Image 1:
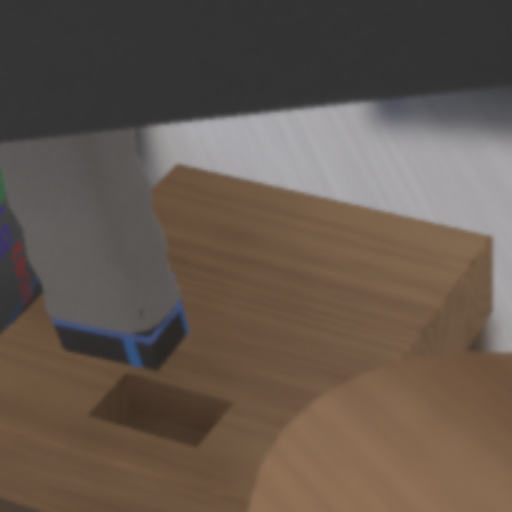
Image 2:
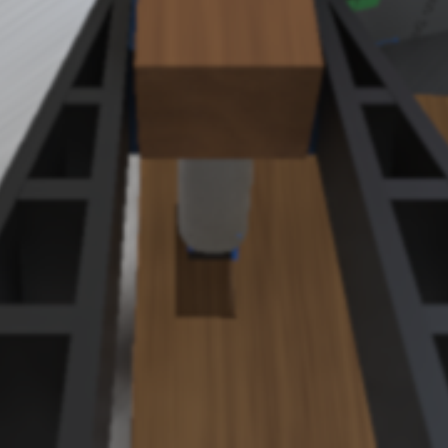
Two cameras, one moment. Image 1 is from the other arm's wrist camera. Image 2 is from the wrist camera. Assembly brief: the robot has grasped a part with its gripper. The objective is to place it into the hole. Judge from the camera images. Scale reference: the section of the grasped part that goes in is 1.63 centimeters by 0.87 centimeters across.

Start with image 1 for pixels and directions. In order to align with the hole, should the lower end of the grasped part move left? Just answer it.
no

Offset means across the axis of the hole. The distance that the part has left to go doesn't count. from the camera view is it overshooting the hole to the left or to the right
to the left

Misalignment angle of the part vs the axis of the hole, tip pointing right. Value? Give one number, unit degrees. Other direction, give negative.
+5

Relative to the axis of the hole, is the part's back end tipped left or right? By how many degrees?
5° left

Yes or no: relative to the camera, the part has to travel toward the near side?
Yes

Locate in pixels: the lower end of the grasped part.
(126,343)

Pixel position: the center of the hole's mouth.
(160,408)

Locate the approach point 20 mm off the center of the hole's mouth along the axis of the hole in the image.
(140,296)

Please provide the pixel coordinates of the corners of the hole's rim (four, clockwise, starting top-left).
(126,372), (234,402), (196,447), (86,415)

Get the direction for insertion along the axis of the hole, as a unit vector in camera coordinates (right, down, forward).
[0.03, 0.70, 0.71]

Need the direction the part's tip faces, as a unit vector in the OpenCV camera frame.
[0.12, 0.68, 0.72]

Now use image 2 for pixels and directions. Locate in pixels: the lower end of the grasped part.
(211,213)

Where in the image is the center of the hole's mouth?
(204,258)

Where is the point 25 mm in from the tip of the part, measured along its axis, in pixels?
(214,144)

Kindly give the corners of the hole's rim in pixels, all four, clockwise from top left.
(175,204), (230,205), (235,318), (175,317)

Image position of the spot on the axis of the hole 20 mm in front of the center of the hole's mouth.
(213,219)

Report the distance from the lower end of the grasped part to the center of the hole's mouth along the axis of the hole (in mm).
10

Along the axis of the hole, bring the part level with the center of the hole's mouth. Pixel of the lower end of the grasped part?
(206,233)

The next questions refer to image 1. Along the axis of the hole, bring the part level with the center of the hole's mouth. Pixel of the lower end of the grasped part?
(137,399)

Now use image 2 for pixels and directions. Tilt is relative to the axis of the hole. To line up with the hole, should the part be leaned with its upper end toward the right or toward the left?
Its upper end should be leaned toward the right.

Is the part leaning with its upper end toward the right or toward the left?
Its upper end is leaning toward the left.
